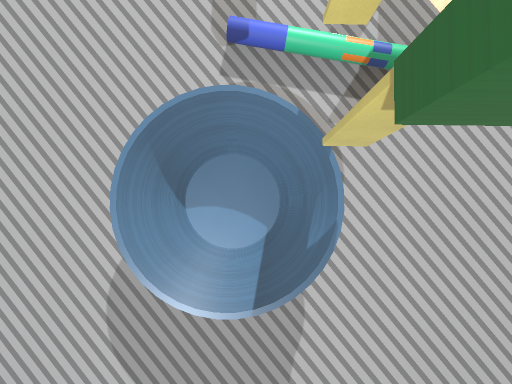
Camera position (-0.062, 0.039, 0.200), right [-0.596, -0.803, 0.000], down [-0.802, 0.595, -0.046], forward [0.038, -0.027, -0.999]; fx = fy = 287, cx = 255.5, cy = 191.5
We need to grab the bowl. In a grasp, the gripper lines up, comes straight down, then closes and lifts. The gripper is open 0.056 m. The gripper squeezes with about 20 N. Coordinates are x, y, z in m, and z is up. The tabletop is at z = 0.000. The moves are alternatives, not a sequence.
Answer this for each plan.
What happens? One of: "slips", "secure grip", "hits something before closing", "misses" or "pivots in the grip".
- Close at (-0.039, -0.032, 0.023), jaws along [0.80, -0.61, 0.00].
hits something before closing
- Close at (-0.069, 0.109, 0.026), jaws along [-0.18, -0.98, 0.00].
pivots in the grip
